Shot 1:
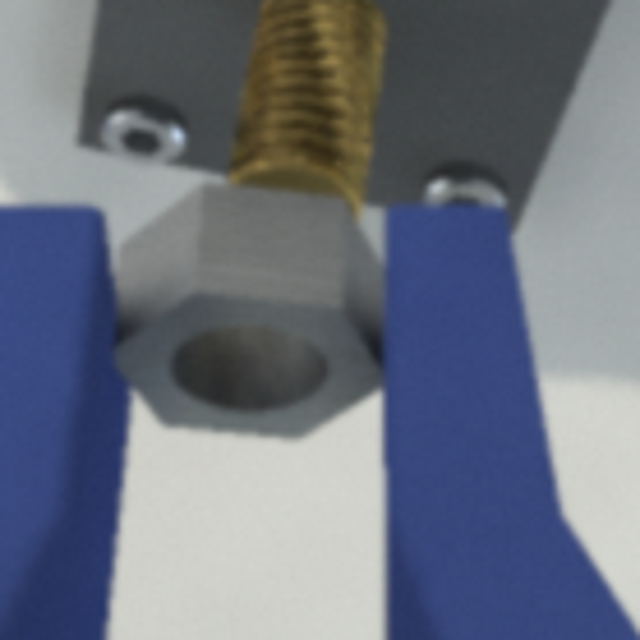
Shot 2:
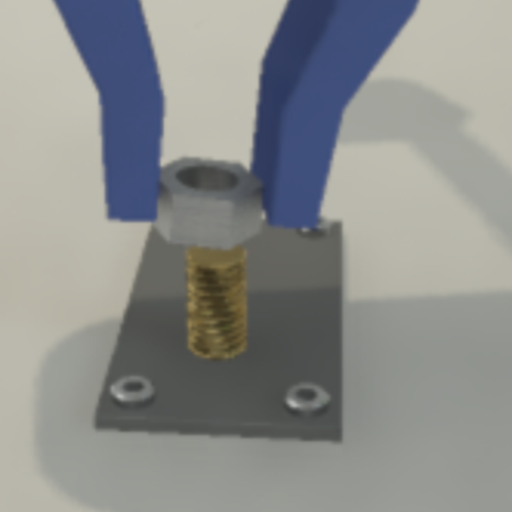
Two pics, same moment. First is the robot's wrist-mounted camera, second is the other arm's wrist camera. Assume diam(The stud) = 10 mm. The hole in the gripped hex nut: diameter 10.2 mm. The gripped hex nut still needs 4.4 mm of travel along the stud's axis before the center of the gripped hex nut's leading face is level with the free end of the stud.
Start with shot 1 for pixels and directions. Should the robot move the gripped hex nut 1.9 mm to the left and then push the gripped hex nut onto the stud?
No. That move goes the wrong way. Tilt the gripped hex nut's rear end 6° to the left, pivoting on its leading end. Shift the gripped hex nut 1.9 mm to the right. Then guide it straight on.
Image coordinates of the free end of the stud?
[291, 208]
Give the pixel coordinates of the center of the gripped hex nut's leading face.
[255, 256]
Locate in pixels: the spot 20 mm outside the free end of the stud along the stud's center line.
[248, 477]
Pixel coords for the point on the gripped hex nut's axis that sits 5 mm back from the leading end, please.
[251, 321]
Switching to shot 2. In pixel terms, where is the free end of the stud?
[215, 251]
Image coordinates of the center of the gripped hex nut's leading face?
[203, 226]
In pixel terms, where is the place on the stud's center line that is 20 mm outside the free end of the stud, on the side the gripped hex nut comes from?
[213, 136]
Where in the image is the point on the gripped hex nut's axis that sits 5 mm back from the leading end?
[205, 198]
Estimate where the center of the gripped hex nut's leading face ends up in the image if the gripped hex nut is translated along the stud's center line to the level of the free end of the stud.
[203, 251]
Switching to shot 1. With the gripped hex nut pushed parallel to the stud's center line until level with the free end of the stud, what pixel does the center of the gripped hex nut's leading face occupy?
[264, 203]
